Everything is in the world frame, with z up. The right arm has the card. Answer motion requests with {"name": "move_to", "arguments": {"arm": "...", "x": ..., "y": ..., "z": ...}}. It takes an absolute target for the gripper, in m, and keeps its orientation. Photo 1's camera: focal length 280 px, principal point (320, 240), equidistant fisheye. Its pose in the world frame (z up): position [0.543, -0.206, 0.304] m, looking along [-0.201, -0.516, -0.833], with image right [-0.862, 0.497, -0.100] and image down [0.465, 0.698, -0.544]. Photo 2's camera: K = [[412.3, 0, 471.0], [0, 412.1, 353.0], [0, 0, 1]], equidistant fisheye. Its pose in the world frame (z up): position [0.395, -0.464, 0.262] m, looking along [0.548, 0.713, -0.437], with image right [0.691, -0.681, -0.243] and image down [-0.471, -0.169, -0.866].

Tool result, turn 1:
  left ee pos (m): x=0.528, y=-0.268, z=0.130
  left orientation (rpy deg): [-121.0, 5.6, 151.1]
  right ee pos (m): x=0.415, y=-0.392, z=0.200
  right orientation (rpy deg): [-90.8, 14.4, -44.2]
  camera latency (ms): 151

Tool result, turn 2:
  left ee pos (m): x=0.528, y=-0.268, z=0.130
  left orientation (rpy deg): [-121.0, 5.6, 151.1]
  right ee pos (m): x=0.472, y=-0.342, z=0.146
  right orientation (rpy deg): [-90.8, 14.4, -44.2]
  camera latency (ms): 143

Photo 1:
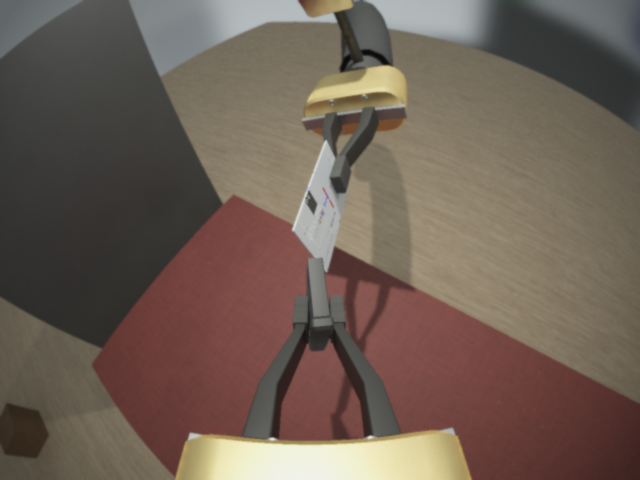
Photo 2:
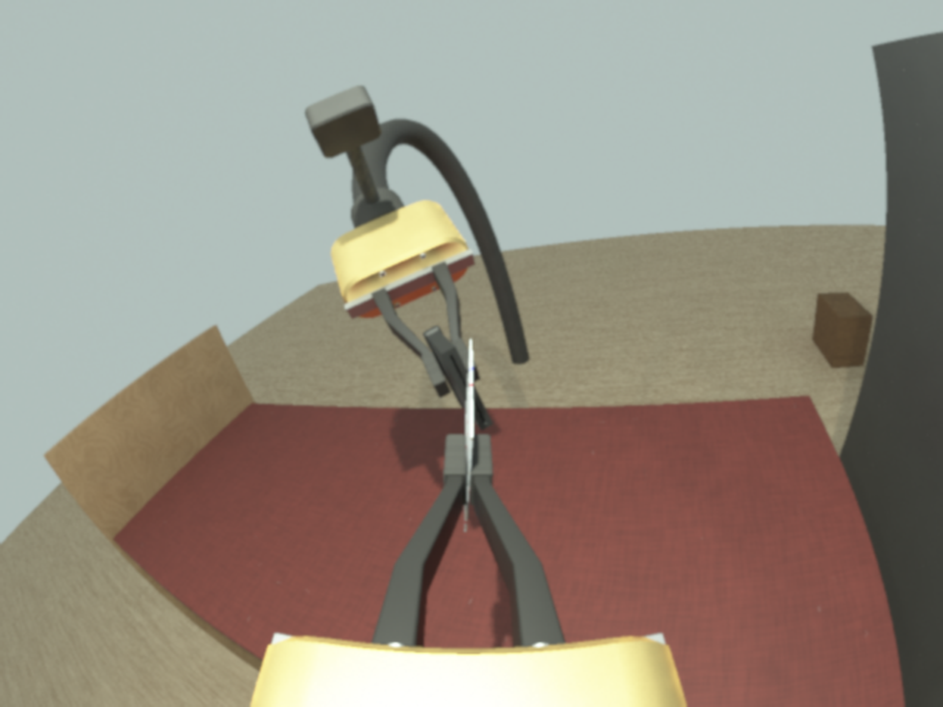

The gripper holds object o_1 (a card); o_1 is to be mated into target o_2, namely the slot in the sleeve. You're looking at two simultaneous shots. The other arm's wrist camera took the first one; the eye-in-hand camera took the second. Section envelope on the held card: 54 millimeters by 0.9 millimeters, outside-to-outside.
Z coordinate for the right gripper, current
0.146 m
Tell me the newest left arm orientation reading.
[-121.0, 5.6, 151.1]
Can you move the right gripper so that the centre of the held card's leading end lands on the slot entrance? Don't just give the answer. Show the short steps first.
Now at x=0.472, y=-0.342, z=0.146
Move by x=0.007, y=0.011, z=-0.013
x: 0.472 + 0.007 = 0.479
y: -0.342 + 0.011 = -0.331
z: 0.146 - 0.013 = 0.133
Answer: {"name": "move_to", "arguments": {"arm": "right", "x": 0.479, "y": -0.331, "z": 0.133}}
